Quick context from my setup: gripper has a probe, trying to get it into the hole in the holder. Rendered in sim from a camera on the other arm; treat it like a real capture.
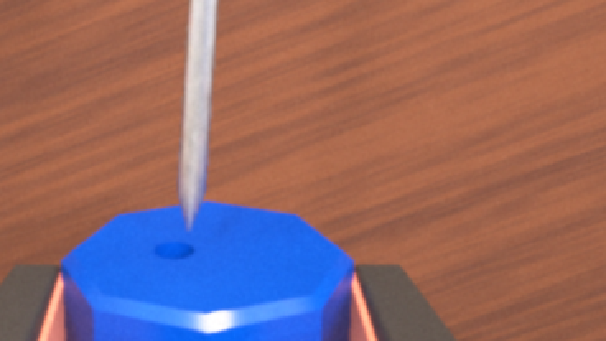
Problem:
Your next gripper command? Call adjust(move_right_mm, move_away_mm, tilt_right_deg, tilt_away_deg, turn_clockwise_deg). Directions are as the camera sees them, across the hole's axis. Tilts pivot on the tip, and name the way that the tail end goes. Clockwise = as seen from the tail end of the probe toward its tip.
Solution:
adjust(-1.8, 7.7, -4, 2, 0)
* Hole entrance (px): [174, 250]
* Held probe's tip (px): [188, 230]
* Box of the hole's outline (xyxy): [153, 242, 194, 259]
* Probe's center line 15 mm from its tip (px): [196, 107]
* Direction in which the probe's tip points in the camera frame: [-0.06, 0.96, 0.29]
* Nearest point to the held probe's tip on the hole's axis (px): [173, 205]
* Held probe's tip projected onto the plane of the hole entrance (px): [189, 277]
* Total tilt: 4°
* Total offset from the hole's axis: 8 mm
